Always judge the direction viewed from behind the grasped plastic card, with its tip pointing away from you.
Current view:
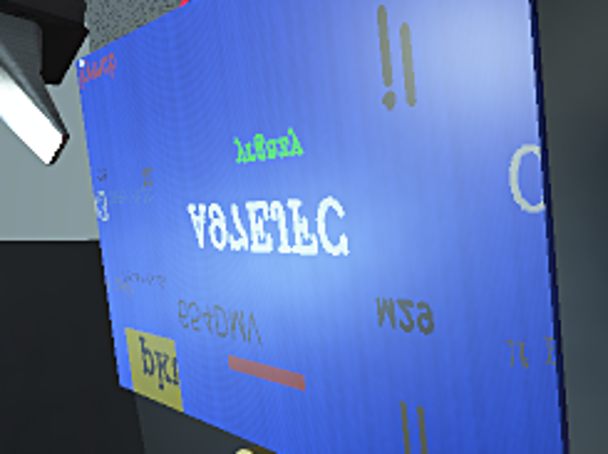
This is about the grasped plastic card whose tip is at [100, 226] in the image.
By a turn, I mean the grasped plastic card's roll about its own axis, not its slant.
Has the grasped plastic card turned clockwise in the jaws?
no
